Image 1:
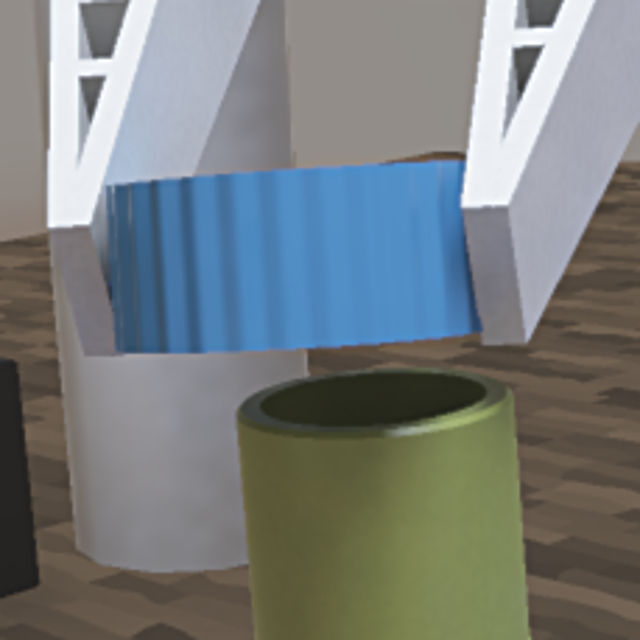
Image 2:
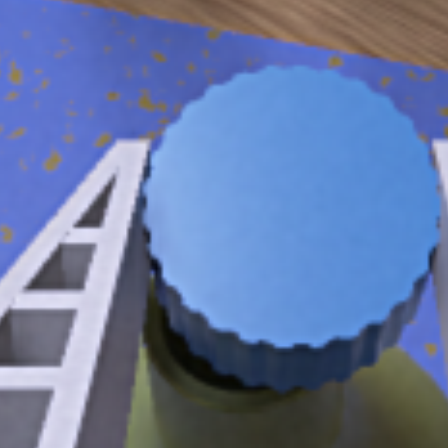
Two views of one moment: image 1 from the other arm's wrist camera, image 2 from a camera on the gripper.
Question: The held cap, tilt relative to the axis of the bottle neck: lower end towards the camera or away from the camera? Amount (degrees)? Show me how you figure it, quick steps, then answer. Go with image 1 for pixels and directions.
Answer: If it were straight, the held cap would be seen about 78° from end-on
It's seen about 88° from end-on
Its tail end leans 88 - 78 = 10° away from the camera, so its lower end points towards the camera
Final answer: towards, 10 degrees
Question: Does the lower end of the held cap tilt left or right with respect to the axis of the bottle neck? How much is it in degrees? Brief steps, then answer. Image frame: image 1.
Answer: Lower end at (299, 340)
10 mm back along its center line: (291, 204)
If it were straight, that would be at (288, 206)
The difference has a component of 2.3 px right
At about 13.64 px/mm, that's 2.3 / 13.64 = 0.2 mm
Its tail end leans asin(0.2 / 10) = 1° that way, so its lower end points left
Final answer: left, 1 degree
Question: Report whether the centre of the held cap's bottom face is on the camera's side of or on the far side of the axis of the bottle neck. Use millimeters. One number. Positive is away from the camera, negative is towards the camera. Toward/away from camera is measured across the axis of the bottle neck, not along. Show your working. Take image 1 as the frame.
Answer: Image 1: lower end at (299, 340), bottle neck at (372, 398)
Image 2: lower end at (290, 248), bottle neck at (245, 309)
Let g be the gap along the axis, d the offset away from image 1's camera, and s the offset to the right in image 1
s ≈ -5.1 mm
In image 1 it looks 4.6 mm out along the axis: 0.97 g + 0.23 d = 4.6
In image 2 it looks 5.5 mm out along the axis: 0.48 g - 0.87 d - 0.12 s = 5.5
Solving: g = 5.4 mm, d = -2.7 mm
Final answer: -2.7
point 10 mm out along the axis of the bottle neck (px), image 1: (362, 266)
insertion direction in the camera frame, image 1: [0.09, 0.98, 0.16]
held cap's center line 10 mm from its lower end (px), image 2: (292, 206)
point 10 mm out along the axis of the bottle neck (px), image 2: (243, 255)
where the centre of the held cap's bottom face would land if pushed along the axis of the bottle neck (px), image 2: (290, 277)
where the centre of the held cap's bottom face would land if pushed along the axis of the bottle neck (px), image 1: (305, 411)
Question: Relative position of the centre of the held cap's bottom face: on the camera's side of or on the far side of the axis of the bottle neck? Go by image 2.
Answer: far side
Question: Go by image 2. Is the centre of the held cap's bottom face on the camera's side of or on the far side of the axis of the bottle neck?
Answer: far side
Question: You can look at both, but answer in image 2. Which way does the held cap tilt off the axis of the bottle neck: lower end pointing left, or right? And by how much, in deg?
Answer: left, 1 degree
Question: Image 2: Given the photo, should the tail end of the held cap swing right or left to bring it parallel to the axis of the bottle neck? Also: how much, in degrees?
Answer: left, 1 degree
